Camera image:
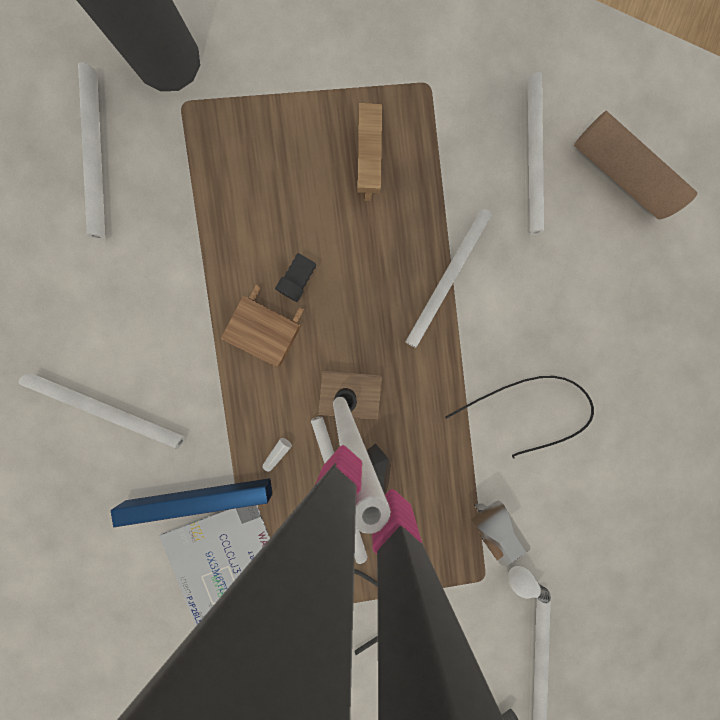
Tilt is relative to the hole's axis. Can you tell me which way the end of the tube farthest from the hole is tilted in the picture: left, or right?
Right
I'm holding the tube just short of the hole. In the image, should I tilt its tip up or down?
Down
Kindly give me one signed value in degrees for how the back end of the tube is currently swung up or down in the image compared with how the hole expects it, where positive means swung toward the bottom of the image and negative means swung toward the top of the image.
+2°
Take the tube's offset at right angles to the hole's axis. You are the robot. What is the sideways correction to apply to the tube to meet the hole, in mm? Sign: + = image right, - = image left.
+4.1 mm
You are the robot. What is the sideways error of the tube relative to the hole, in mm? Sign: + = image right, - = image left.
-4.1 mm
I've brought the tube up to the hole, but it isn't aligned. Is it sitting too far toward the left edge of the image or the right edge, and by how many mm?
The left edge, 4.1 mm
